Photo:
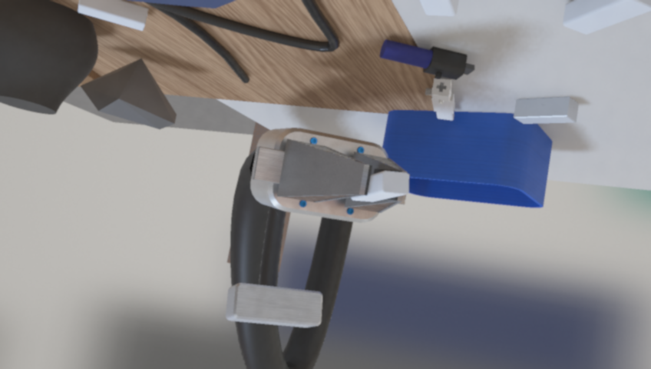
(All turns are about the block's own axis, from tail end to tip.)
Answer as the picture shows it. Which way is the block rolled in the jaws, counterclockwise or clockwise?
counterclockwise
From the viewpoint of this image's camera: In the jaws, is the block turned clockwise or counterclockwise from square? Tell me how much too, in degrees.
5° counterclockwise
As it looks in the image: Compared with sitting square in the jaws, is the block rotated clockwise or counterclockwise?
counterclockwise
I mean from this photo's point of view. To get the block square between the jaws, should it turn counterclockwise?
no
